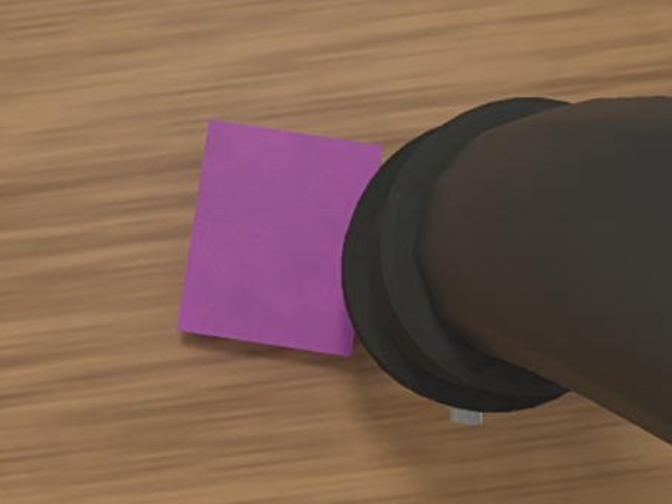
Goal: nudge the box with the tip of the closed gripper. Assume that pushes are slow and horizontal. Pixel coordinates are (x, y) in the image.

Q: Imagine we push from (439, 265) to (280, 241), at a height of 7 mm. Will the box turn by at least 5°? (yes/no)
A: no
